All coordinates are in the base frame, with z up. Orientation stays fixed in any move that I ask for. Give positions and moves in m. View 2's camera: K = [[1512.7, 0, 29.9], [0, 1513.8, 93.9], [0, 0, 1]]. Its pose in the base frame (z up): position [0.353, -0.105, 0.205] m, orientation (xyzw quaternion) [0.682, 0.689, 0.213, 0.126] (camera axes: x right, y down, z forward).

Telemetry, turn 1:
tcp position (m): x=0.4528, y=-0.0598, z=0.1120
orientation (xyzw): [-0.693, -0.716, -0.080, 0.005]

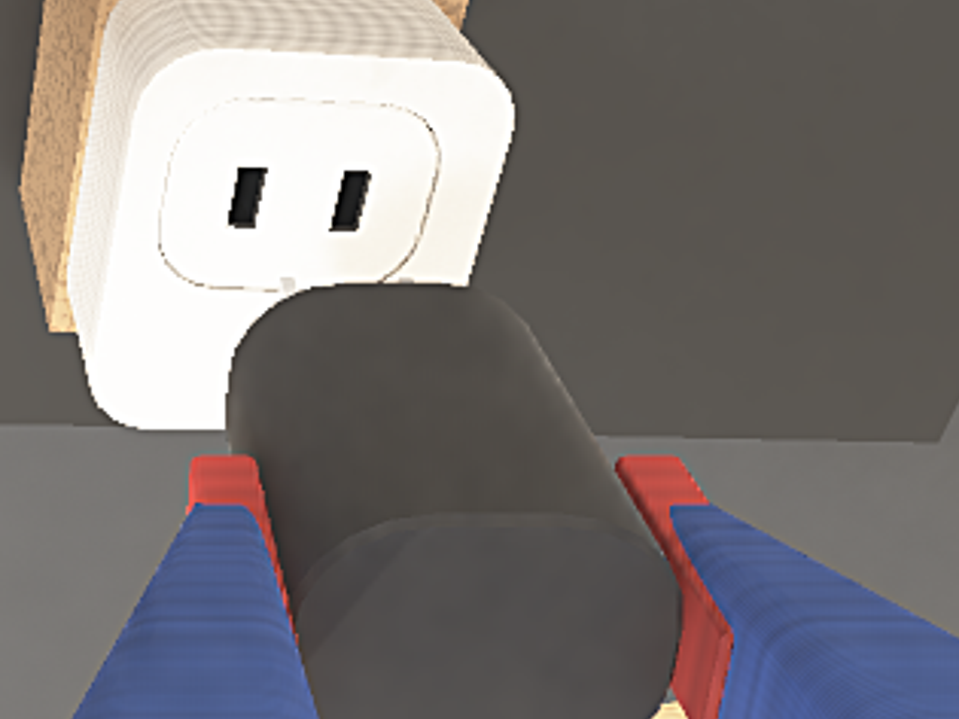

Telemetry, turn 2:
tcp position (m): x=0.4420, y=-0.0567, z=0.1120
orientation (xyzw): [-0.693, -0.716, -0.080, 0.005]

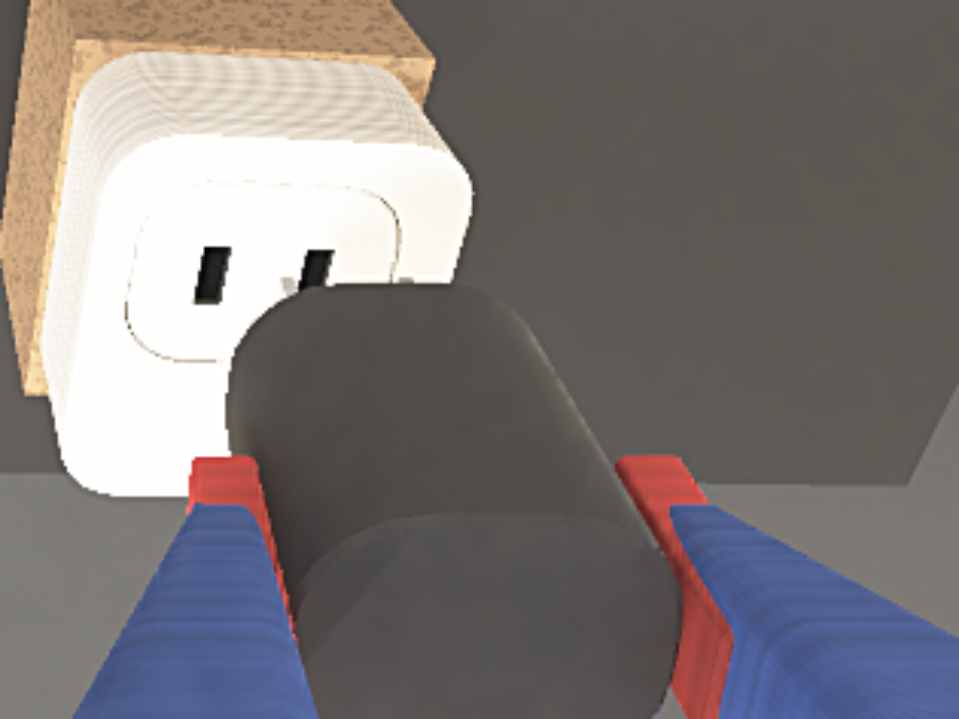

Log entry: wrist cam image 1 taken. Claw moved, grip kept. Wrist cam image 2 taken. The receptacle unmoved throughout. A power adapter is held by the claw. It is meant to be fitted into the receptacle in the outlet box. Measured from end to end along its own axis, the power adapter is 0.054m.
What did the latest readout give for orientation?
[-0.693, -0.716, -0.080, 0.005]
